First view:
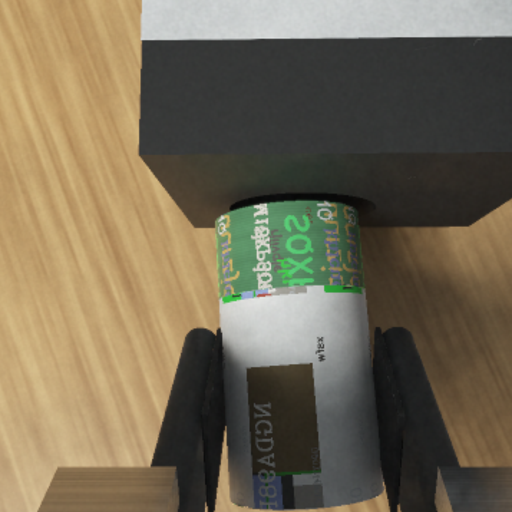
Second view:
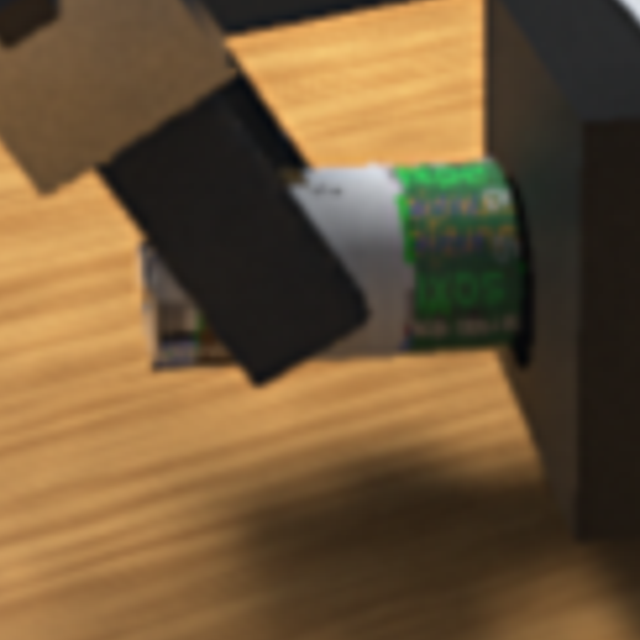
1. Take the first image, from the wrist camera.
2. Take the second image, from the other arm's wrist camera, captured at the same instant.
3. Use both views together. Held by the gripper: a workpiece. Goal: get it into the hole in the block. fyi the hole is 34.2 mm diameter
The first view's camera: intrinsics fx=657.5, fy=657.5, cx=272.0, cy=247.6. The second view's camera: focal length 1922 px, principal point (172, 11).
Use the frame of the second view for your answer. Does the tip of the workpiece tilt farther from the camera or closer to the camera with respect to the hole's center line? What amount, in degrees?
farther, 4°

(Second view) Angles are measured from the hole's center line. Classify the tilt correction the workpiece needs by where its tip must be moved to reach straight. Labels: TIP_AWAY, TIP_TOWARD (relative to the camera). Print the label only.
TIP_TOWARD

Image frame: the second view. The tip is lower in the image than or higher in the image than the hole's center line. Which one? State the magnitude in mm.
higher, 3 mm

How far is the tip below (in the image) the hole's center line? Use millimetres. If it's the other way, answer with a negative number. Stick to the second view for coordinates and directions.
-3

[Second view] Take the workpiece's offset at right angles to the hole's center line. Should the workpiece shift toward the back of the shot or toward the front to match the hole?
Toward the front

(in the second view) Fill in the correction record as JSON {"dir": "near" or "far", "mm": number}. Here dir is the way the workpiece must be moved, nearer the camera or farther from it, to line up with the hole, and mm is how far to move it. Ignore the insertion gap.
{"dir": "near", "mm": 3}
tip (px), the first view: (286, 218)
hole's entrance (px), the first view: (302, 209)
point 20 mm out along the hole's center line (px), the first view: (303, 294)
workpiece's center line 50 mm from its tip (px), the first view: (302, 441)
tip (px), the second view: (495, 255)
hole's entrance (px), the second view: (513, 271)
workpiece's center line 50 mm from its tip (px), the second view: (210, 271)
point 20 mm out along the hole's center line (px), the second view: (398, 278)
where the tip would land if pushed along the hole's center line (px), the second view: (509, 254)
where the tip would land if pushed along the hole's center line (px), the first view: (285, 208)
